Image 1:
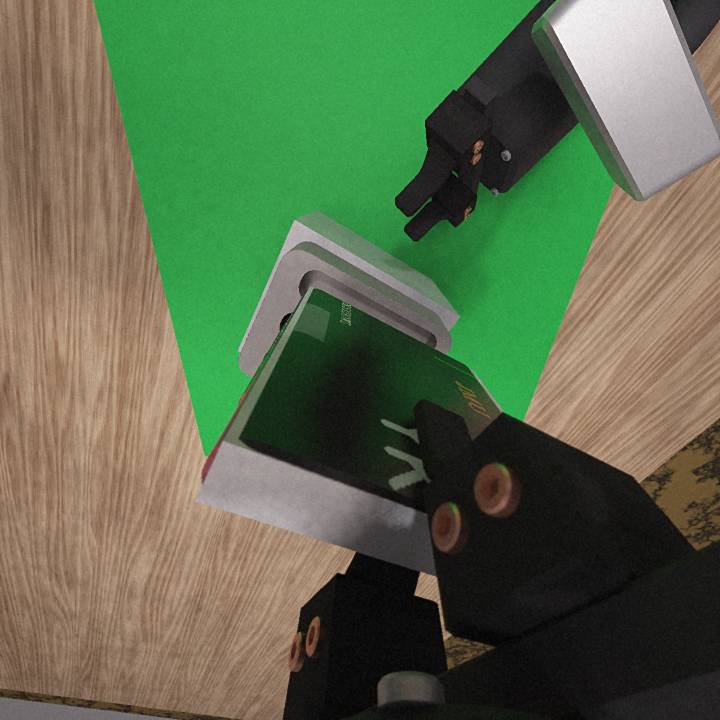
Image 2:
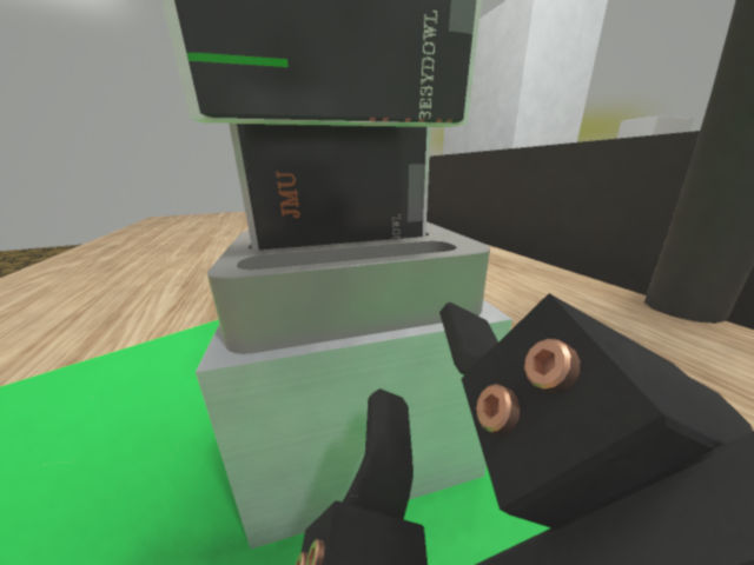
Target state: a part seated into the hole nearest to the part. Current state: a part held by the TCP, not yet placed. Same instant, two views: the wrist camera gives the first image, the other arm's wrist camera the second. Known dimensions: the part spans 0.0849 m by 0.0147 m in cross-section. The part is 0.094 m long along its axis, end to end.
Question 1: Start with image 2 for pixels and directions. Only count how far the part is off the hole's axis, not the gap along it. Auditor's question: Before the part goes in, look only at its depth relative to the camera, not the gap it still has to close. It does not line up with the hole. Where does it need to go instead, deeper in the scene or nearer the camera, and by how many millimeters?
Deeper in the scene, 9 mm

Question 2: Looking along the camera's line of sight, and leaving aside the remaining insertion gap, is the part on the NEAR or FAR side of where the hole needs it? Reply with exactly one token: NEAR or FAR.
NEAR

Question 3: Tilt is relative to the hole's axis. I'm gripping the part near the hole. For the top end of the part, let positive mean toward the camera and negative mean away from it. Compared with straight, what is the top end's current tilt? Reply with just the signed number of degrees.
3

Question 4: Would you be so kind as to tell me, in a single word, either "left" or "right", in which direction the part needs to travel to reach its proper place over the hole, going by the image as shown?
right

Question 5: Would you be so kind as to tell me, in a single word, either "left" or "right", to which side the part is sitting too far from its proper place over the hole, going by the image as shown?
left
